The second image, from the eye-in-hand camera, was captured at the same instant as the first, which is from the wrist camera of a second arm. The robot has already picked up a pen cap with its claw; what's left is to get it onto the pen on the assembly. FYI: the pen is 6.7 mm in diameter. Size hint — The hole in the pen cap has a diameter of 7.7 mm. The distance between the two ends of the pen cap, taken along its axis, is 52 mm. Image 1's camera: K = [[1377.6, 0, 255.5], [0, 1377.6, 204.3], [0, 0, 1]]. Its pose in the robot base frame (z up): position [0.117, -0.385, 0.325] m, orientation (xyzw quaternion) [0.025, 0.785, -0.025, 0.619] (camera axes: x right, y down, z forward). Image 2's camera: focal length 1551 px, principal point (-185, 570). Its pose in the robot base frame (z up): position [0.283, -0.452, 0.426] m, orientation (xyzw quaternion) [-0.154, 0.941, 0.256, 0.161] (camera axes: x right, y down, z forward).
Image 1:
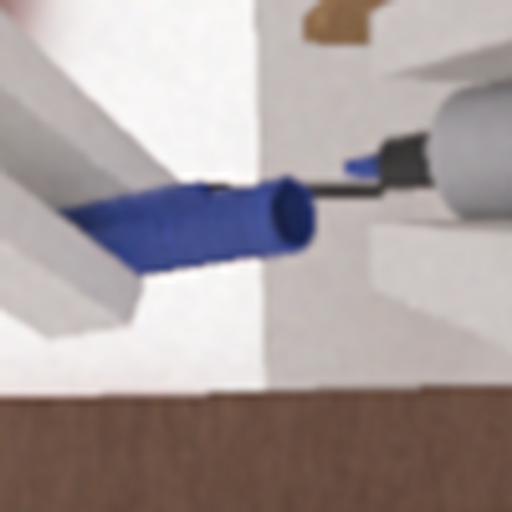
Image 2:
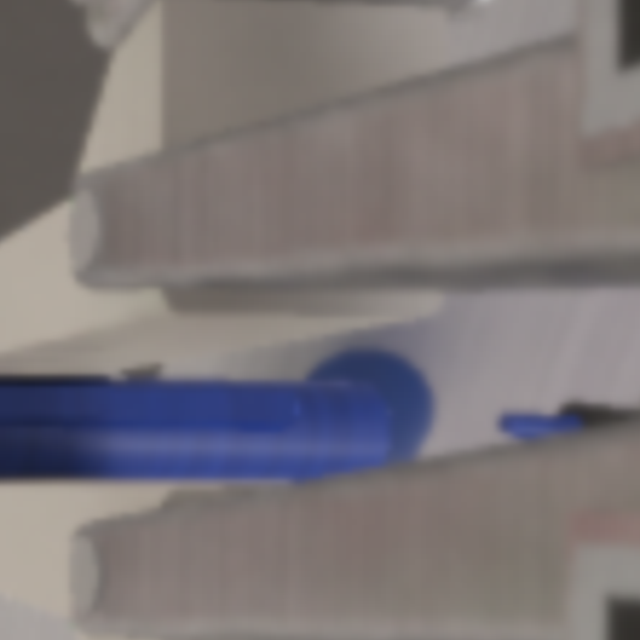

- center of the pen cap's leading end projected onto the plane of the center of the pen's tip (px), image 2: (471, 450)
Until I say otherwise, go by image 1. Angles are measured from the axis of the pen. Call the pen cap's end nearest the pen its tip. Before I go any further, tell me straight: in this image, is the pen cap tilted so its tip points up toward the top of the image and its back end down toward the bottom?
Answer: Yes
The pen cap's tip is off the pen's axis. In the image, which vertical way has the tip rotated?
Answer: Up
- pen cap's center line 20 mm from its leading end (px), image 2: (164, 430)
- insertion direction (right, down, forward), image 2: [0.97, 0.12, 0.20]
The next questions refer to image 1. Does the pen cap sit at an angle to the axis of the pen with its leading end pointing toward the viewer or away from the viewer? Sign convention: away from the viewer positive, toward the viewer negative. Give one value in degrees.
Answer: 5
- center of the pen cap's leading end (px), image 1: (293, 214)
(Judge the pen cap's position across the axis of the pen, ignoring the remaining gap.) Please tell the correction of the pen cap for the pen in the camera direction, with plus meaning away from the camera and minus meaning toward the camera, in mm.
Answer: -2.0 mm
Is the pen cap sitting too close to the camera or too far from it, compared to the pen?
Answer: Too far
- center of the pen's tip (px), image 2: (504, 422)
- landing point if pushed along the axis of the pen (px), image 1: (364, 208)
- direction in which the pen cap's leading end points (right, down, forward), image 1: [0.73, -0.15, -0.67]
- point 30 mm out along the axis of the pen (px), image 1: (178, 186)
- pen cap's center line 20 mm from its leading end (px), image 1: (177, 236)
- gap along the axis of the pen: 11.5 mm
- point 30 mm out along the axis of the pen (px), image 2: (204, 376)
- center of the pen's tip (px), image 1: (348, 168)
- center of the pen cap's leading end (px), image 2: (362, 433)
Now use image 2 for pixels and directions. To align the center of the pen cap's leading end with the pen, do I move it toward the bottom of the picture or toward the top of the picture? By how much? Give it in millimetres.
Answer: up, 3.0 mm
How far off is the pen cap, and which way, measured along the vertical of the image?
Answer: 3.0 mm toward the bottom
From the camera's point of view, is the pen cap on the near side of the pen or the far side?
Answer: The far side.
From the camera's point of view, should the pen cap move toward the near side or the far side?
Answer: Toward the near side.
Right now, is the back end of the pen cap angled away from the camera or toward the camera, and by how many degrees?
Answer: Toward the camera, 2 degrees
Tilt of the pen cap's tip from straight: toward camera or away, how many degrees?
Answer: Away, 2°
